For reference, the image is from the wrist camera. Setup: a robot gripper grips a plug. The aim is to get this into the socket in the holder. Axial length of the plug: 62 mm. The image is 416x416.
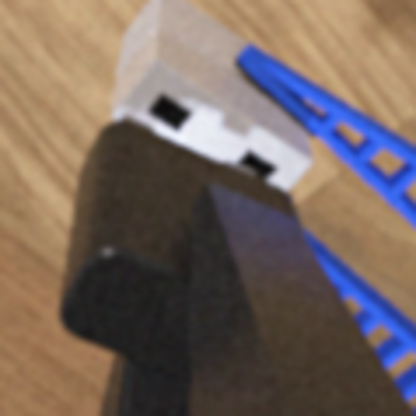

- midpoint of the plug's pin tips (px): (185, 149)
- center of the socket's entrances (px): (213, 141)
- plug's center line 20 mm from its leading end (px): (188, 197)
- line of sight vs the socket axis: 28°
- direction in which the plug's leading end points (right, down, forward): [-0.05, -0.25, 0.97]
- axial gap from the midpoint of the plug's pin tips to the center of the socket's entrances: 11 mm
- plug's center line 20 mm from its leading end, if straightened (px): (184, 203)
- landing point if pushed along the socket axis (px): (185, 125)

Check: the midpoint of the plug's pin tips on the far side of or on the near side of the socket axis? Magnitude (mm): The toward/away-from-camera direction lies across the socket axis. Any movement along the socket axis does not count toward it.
near side, 4 mm

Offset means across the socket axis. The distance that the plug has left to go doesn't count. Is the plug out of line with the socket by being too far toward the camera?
Yes

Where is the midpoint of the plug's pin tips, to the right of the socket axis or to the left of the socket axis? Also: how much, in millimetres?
left, 6 mm

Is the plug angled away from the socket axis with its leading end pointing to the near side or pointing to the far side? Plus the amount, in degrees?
far side, 4°

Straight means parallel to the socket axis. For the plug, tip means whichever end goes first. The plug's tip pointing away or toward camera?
away

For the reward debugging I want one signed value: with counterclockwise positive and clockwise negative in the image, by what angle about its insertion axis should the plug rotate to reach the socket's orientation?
-9°

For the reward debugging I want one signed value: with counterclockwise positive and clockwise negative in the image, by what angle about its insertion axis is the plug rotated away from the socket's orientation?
9°

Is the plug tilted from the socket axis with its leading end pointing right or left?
left

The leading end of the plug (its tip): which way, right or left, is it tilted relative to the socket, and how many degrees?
Left, 2°
